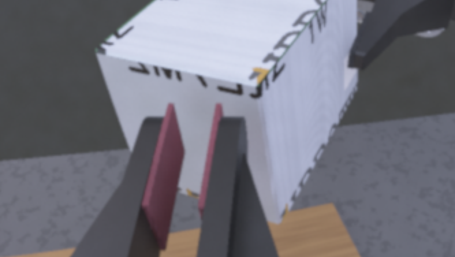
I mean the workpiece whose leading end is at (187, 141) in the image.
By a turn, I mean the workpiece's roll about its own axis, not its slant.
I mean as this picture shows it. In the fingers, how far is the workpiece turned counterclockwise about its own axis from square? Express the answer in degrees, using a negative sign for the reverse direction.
+7
